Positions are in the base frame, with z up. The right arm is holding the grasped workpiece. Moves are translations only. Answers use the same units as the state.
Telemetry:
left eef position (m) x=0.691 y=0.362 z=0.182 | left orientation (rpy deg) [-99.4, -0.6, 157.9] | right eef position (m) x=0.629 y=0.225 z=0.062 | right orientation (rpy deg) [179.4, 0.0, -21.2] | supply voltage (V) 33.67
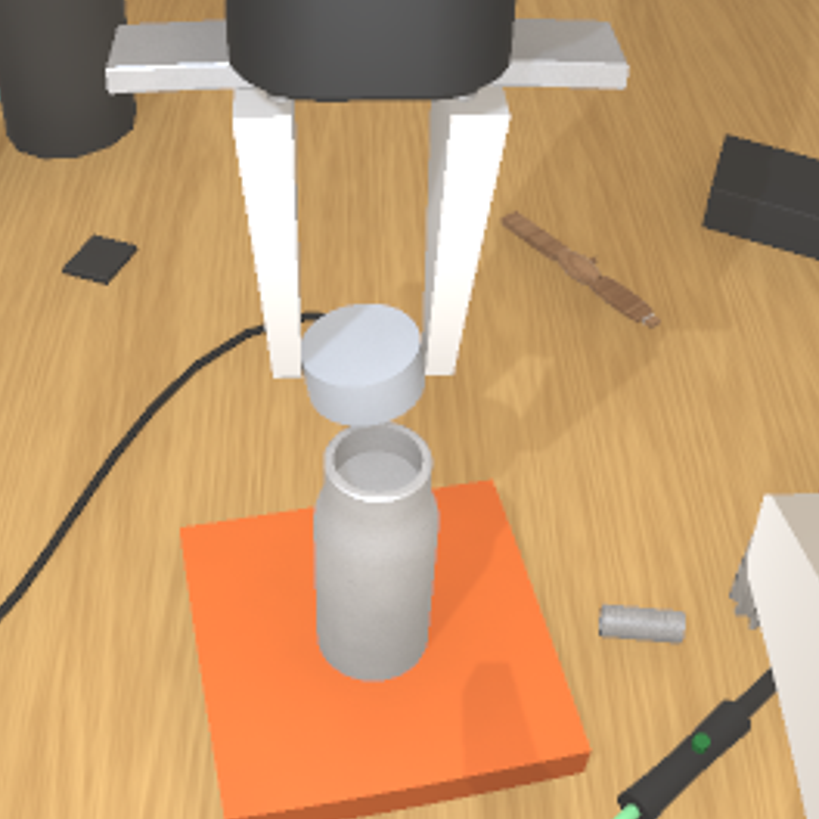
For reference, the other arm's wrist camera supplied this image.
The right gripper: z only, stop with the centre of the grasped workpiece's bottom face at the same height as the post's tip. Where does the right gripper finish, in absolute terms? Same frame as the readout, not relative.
x=0.629 y=0.225 z=0.060
